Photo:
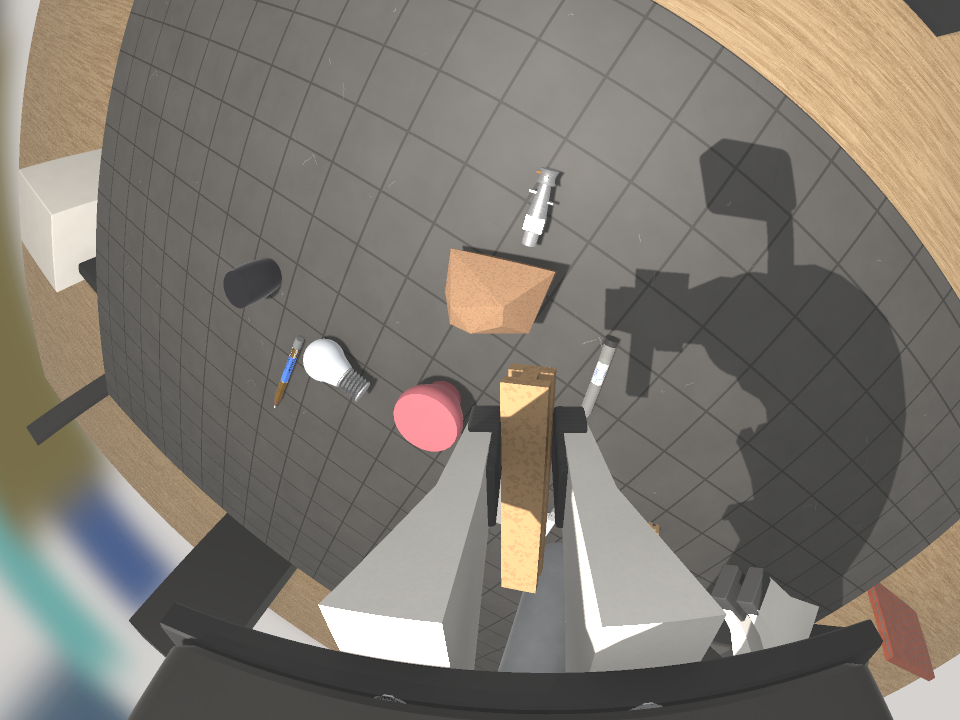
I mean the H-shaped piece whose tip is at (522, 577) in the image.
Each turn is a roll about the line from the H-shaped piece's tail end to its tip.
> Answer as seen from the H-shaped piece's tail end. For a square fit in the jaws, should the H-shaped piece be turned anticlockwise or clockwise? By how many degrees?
anticlockwise, 12°

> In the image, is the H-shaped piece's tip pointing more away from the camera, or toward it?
away

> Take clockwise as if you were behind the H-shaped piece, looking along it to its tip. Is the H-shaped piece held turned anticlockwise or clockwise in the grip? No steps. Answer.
clockwise
